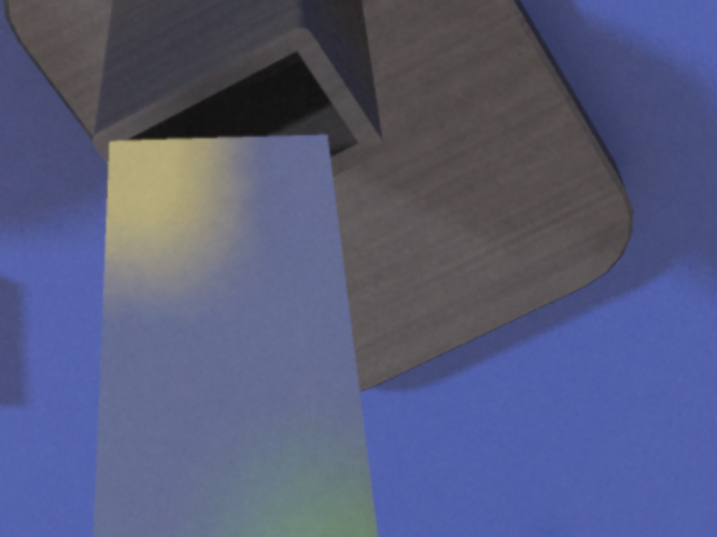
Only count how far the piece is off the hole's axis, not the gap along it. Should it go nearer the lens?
No
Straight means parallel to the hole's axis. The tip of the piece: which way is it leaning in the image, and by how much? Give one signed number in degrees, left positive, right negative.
2°
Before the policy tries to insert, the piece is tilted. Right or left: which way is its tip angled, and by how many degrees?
Left, 2 degrees
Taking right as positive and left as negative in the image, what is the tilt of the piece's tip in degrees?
-2°
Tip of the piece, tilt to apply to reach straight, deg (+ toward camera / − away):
-7°
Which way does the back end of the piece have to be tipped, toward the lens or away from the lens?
Toward the lens
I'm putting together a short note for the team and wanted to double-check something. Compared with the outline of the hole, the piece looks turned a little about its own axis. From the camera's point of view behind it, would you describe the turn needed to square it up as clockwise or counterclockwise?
Counterclockwise
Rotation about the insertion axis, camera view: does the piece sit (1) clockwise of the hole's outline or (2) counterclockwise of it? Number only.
1
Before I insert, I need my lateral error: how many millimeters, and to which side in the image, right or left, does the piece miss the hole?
1.7 mm, left
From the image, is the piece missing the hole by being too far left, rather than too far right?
Yes
